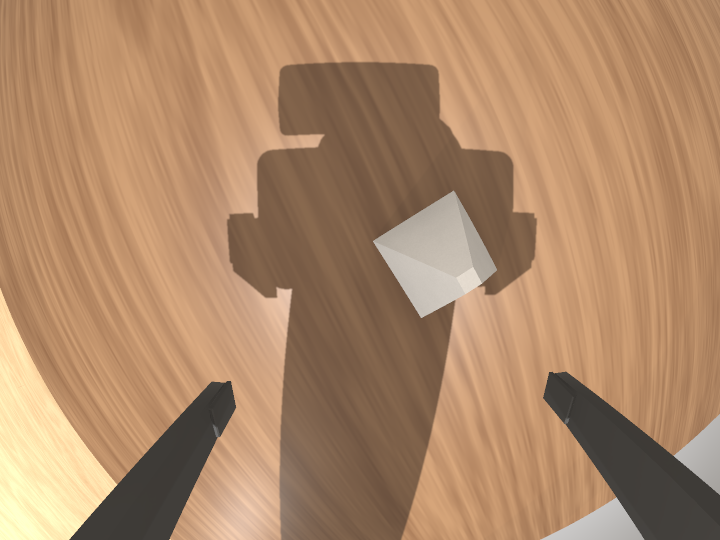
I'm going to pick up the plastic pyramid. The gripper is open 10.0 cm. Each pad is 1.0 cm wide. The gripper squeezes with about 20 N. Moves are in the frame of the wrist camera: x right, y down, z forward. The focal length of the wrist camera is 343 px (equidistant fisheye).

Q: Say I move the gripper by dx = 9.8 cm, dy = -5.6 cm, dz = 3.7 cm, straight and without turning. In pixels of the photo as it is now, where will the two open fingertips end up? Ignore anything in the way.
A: (500, 229) and (657, 236)

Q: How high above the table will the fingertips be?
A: 3.4 cm

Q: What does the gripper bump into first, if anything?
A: The plastic pyramid

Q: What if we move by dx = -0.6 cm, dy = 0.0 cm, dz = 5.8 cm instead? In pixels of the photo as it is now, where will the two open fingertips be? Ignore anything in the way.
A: (263, 351) and (473, 348)

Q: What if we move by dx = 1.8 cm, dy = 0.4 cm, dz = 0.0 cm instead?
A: (289, 411) and (584, 390)

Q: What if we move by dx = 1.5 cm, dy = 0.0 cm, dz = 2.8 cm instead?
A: (296, 371) and (543, 360)

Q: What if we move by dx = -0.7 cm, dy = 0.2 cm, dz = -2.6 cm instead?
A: (177, 432) and (570, 423)

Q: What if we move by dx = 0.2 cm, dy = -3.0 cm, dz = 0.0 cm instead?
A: (235, 297) and (557, 292)

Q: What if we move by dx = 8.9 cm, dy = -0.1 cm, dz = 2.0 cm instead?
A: (493, 370) and (667, 344)

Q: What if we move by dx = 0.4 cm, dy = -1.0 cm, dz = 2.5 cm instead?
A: (266, 347) and (526, 341)

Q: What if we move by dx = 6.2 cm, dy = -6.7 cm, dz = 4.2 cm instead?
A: (414, 200) and (606, 210)
